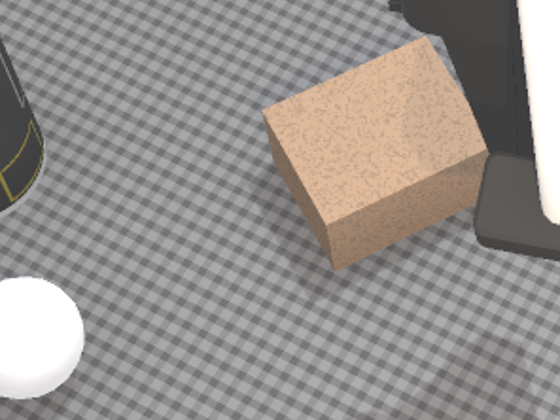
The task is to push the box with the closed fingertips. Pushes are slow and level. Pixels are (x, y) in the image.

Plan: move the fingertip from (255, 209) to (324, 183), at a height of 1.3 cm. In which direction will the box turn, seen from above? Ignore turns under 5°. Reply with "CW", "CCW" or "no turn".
no turn
